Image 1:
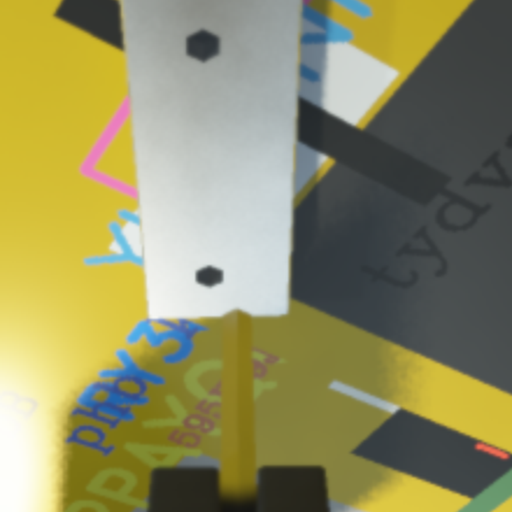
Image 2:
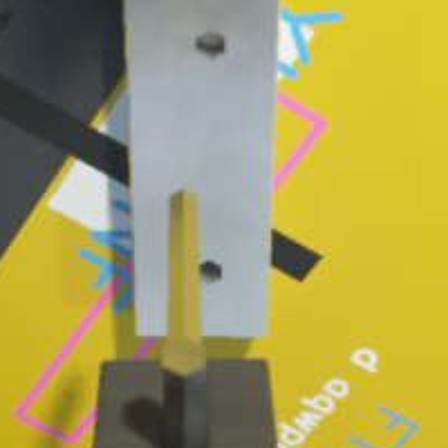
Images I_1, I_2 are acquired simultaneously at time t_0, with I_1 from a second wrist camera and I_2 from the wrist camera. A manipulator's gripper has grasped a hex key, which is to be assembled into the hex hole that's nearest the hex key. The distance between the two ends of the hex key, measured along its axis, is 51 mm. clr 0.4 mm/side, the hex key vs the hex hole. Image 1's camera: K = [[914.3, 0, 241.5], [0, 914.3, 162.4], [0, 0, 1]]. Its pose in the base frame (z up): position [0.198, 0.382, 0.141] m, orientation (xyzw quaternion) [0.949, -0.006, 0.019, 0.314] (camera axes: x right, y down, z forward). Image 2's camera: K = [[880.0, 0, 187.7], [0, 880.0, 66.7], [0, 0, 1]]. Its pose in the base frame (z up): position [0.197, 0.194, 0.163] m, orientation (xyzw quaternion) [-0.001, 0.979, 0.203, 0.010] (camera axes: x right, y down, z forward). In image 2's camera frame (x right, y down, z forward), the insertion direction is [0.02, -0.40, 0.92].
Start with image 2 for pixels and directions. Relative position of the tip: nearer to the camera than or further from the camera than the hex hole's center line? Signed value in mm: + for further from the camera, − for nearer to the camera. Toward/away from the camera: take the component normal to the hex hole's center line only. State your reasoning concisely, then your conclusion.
Image 2: tip at [183, 201], hex hole at [210, 45]
Image 1: tip at [237, 319], hex hole at [209, 276]
Let g be the gap along the axis, d the offset away from image 2's camera, and s the offset to the right in image 2
s ≈ -4.2 mm
In image 2 it looks 26.0 mm out along the axis: 0.37 g + 0.93 d + 0.03 s = 26.0
In image 1 it looks 7.1 mm out along the axis: 0.69 g - 0.72 d - 0.01 s = 7.1
Solving: g = 27.9 mm, d = 17.0 mm
Final answer: +17.0

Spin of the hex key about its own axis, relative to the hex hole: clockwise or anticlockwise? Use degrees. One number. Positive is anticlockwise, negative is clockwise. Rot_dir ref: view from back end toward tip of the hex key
0

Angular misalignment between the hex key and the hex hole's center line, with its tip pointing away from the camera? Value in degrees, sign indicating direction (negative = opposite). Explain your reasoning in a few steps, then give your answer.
If it were straight, the hex key would be seen about 32° from end-on
It's seen about 39° from end-on
Its back end leans 39 - 32 = 7° further from the camera, so its tip points nearer to the camera
Final answer: -7

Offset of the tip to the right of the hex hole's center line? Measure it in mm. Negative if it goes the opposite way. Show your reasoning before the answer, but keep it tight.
Tip at [183, 201], hex hole at [210, 45]
Gap along the axis ≈ 27.9 mm
Pushed straight in, it lands at [186, 124]
Its miss has a component of 22.0 px to the left
Scale that way ≈ 5.19 px/mm
Offset = 22.0 / 5.19 = 4.2 mm
Final answer: -4.2

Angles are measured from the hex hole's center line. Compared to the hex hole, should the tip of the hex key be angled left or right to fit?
Right.
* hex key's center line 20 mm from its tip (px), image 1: [237, 409]
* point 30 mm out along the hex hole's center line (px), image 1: [211, 397]
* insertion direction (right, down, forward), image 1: [-0.04, -0.60, 0.80]
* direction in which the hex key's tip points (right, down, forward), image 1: [-0.01, -0.50, 0.87]
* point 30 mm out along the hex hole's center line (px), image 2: [211, 116]
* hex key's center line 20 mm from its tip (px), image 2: [183, 286]
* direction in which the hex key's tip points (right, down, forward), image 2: [-0.01, -0.50, 0.87]
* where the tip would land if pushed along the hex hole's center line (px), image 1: [231, 210]
